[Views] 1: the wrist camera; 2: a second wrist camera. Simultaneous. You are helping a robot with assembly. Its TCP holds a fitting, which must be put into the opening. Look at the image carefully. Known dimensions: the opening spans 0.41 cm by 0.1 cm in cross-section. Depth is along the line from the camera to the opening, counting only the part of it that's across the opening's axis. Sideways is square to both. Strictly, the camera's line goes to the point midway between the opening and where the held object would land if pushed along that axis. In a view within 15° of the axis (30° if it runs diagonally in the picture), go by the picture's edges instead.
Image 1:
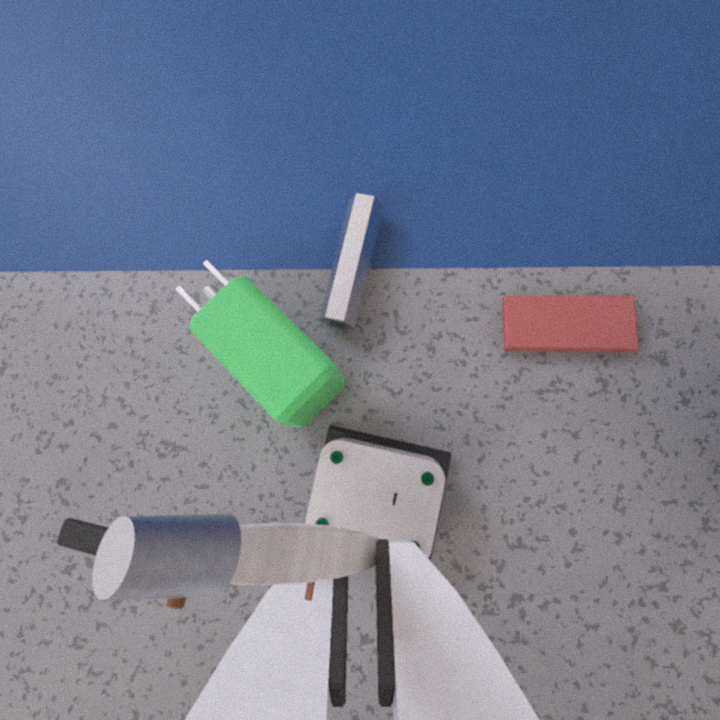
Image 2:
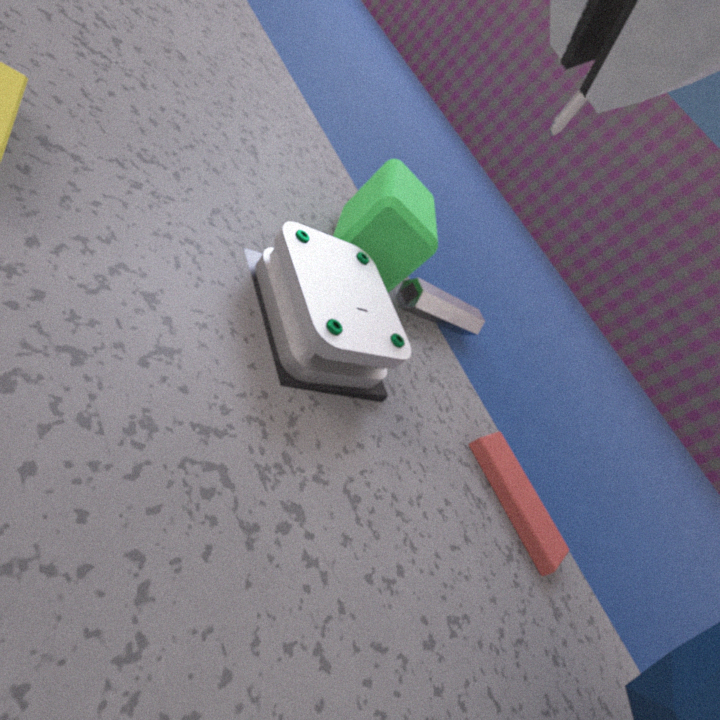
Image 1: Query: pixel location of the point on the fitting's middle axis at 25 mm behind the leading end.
[336, 552]

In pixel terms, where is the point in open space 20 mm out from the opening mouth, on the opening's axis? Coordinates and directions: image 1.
[391, 512]

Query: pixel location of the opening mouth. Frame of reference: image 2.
[362, 309]

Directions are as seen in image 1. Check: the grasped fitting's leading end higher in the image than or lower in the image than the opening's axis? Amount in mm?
0.4 mm higher

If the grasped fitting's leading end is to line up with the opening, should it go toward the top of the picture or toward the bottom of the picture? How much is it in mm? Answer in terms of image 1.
0.4 mm down

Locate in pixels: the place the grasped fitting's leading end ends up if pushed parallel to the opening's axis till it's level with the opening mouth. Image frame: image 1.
[398, 497]

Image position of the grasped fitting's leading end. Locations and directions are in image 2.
[551, 132]

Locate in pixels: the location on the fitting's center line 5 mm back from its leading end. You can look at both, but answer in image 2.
[570, 109]

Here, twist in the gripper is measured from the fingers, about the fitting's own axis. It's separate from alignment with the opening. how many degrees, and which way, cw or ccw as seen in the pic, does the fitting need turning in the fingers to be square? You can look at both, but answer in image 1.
10° ccw

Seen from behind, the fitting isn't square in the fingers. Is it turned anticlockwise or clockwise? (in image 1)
clockwise

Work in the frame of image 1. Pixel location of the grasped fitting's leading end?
[389, 550]

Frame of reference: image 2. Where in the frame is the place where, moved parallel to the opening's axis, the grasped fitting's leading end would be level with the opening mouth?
[365, 313]

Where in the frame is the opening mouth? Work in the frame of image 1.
[394, 499]

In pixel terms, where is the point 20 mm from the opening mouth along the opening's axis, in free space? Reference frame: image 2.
[415, 257]

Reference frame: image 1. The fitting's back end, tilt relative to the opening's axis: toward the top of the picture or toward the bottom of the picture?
up

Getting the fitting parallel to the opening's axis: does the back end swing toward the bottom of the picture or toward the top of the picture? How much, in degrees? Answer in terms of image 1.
14° down

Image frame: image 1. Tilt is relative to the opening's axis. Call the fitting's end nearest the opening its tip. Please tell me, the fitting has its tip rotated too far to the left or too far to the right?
Too far to the right.

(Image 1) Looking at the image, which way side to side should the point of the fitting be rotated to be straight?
Left

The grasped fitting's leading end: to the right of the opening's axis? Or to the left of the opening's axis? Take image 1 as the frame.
right

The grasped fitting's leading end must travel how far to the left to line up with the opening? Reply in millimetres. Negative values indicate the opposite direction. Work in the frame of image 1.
+1.1

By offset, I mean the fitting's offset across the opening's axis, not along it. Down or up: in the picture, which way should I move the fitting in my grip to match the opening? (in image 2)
up
